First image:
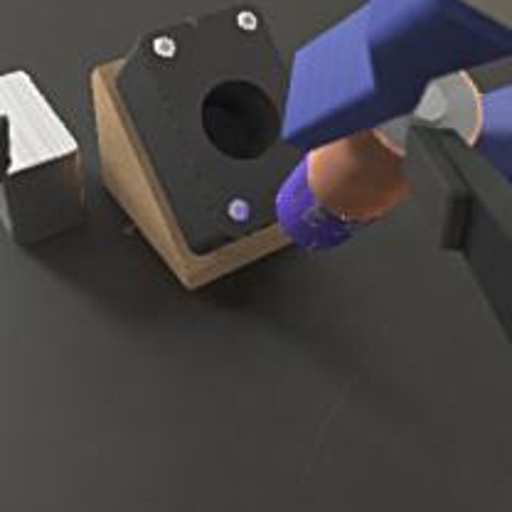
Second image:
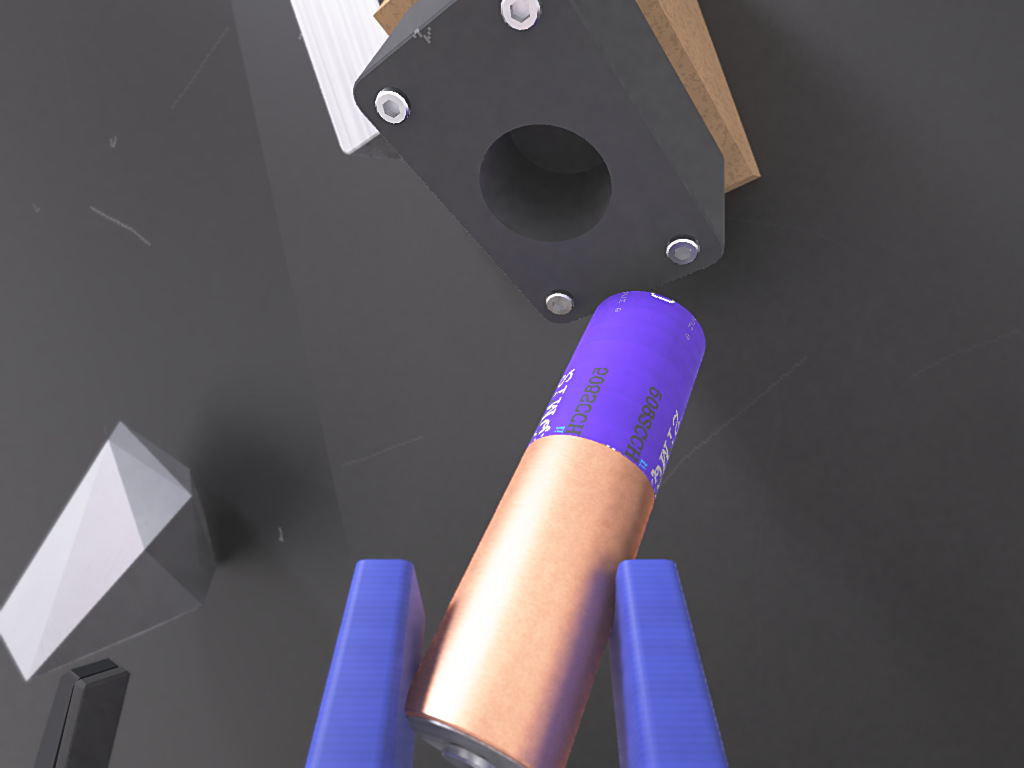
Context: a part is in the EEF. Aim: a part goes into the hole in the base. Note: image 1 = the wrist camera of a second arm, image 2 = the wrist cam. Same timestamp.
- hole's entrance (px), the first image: (240, 119)
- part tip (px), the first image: (316, 209)
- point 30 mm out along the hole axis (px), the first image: (294, 73)
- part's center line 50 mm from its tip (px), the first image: (391, 137)
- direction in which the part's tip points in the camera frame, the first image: [-0.13, 0.34, 0.93]
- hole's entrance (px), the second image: (544, 187)
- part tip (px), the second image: (647, 334)
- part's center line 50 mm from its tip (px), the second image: (528, 623)
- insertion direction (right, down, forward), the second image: [0.20, -0.75, 0.63]
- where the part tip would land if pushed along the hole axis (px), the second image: (651, 298)
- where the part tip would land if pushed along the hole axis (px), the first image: (300, 217)
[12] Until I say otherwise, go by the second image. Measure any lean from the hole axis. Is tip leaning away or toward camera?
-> toward
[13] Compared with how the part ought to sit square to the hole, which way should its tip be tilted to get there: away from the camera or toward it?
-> Away from the camera
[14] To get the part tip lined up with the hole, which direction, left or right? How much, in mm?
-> left, 19.7 mm
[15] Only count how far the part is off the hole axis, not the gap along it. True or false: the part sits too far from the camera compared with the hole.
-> True
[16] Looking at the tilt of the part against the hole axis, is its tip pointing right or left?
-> right
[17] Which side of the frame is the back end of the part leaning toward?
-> Left
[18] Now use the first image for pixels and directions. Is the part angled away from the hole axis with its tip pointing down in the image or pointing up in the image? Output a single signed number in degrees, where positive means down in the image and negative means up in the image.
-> 1
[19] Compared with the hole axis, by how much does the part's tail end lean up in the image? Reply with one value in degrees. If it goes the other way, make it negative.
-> 1
